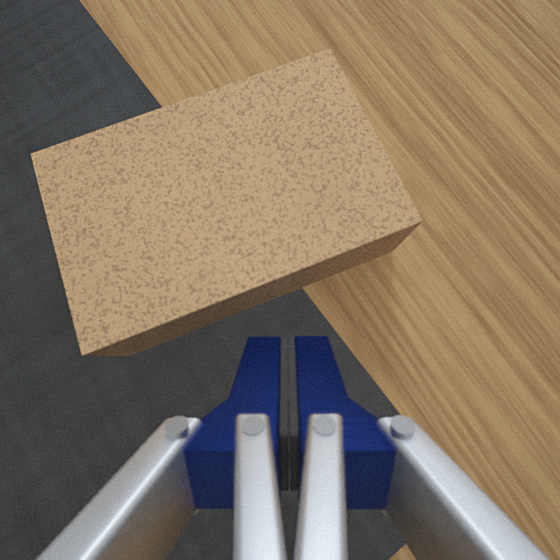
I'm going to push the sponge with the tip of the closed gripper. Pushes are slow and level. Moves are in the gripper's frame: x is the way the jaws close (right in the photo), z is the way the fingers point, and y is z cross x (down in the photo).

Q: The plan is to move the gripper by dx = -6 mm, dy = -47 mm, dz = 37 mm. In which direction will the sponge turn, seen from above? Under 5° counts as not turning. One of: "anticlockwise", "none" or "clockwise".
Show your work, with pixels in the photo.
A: The push goes from (288, 361) to (268, 181).
In the photo, it goes mostly up.
The center of mass is at (227, 206).
The push's line passes right of the center of mass.
Pushing up, right of the center of mass, turns it counterclockwise.
Answer: anticlockwise
